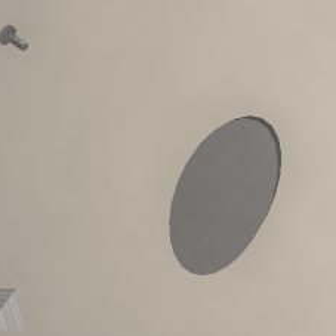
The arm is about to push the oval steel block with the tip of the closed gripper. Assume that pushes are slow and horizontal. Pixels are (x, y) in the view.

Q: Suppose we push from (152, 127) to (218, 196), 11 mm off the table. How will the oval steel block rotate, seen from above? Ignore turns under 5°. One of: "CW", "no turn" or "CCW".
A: no turn
